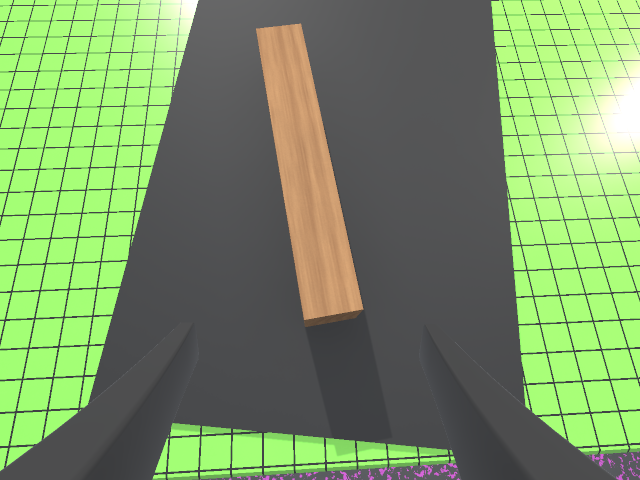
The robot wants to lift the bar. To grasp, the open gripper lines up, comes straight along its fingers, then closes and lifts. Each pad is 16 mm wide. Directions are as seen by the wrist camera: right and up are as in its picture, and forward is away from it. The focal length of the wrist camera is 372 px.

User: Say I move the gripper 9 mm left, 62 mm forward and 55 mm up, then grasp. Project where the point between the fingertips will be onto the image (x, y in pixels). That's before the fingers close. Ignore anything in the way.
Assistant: [295, 205]

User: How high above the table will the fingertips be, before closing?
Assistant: 24 mm

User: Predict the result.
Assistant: It's held firmly, and lifts cleanly.
